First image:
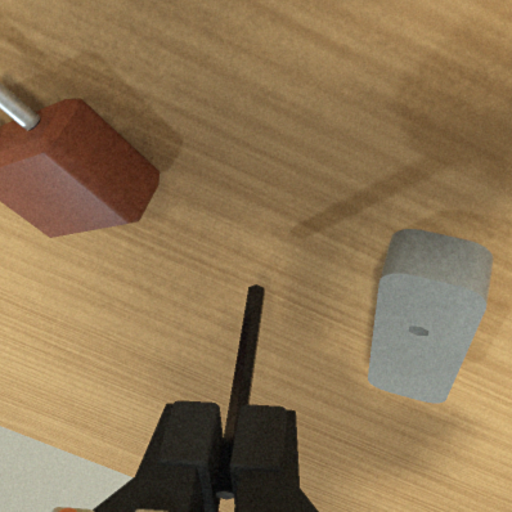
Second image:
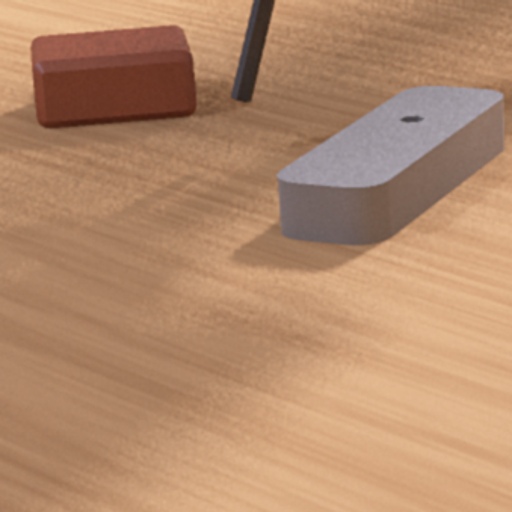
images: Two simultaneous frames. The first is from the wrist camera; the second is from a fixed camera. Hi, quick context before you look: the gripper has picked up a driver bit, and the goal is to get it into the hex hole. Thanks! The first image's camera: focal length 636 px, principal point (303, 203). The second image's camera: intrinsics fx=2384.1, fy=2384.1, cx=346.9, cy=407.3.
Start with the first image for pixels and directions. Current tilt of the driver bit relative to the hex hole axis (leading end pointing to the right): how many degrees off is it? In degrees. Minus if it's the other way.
-11
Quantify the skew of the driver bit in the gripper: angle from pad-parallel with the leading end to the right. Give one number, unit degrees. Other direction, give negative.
0
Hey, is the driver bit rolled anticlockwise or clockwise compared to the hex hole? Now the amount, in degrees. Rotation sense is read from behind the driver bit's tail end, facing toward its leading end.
Hard to tell from this view: somewhere between 7° clockwise and 22° anticlockwise. A closer look or another angle would help.
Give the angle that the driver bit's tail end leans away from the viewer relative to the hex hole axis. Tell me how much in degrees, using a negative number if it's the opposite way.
-13
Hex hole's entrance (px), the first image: (418, 331)
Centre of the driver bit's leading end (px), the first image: (256, 289)
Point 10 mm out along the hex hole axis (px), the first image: (411, 367)
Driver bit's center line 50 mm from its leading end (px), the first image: (228, 475)
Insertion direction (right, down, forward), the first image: [0.29, -0.79, 0.55]
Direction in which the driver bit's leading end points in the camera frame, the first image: [0.07, -0.68, 0.73]
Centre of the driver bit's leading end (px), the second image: (240, 100)
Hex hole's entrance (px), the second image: (412, 119)
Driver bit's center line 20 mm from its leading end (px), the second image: (260, 15)
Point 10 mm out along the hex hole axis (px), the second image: (410, 75)
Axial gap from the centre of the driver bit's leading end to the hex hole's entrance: 0.8 mm
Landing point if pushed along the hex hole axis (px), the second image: (241, 103)
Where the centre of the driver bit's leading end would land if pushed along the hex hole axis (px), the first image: (257, 286)
